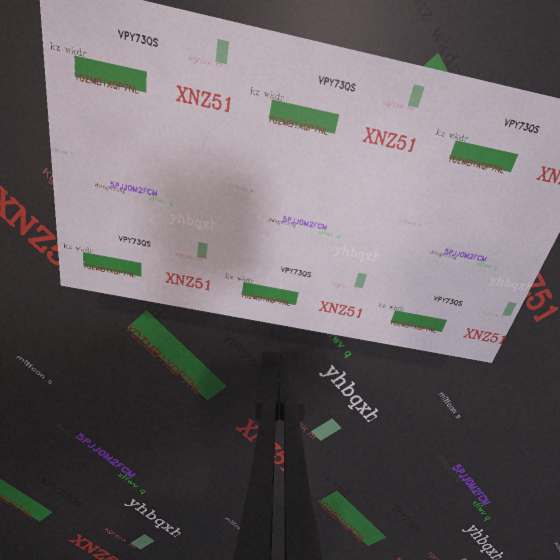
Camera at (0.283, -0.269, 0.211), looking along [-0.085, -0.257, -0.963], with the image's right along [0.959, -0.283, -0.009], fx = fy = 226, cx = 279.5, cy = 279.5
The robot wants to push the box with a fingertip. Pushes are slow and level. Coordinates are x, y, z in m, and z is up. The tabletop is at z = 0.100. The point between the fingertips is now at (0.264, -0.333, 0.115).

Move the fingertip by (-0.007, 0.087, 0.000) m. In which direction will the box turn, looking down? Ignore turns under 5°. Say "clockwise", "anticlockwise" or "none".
clockwise

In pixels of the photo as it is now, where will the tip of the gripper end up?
(200, 176)

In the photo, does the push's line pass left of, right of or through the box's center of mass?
Left of it

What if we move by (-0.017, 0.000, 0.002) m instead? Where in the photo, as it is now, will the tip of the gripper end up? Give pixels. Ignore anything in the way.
(246, 370)
